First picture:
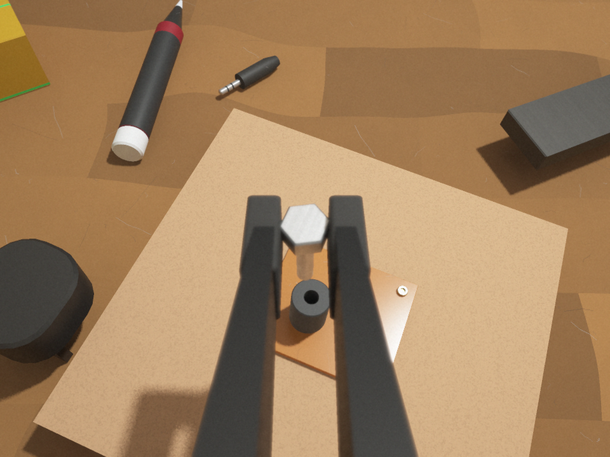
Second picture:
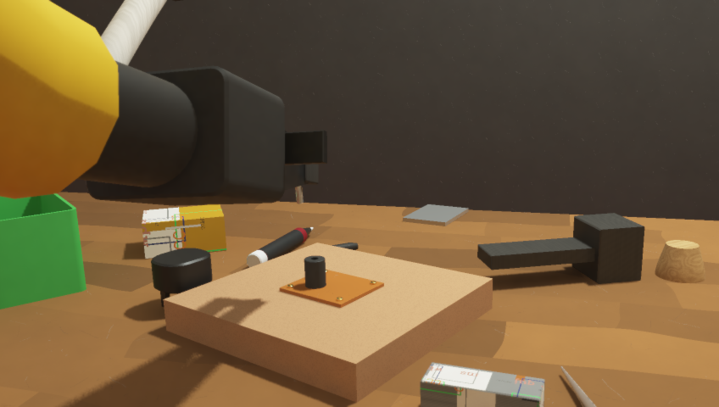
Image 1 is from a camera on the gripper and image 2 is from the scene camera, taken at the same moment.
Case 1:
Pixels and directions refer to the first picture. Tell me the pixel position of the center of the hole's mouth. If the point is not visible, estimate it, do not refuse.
[311, 297]
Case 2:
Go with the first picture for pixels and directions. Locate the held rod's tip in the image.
[305, 273]
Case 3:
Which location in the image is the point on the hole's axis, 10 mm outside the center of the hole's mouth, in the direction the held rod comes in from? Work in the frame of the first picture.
[313, 286]
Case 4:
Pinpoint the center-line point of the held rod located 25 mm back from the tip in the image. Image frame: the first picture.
[305, 231]
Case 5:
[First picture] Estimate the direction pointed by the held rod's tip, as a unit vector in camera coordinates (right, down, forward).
[0.00, 0.48, 0.88]
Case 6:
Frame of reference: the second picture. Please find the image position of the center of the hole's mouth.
[314, 258]
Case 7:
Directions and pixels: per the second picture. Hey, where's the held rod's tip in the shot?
[300, 203]
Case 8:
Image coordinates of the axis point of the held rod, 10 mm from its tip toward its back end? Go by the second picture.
[298, 188]
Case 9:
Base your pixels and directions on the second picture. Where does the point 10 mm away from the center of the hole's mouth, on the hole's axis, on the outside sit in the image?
[313, 244]
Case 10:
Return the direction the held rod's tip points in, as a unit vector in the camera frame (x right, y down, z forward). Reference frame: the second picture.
[0.09, 0.97, 0.21]
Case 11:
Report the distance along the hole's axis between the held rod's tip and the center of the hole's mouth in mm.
42 mm
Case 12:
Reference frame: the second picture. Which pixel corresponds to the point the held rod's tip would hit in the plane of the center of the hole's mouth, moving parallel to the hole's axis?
[303, 262]
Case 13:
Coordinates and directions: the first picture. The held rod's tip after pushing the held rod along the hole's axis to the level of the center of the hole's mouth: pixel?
[297, 321]
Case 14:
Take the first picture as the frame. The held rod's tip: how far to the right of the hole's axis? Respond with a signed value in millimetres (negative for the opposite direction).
-3
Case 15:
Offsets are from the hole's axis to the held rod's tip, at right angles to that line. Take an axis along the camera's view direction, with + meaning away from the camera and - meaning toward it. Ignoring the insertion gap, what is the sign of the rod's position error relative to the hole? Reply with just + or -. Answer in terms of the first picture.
-
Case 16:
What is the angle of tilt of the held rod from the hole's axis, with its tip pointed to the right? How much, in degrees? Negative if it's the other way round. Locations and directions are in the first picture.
3.6
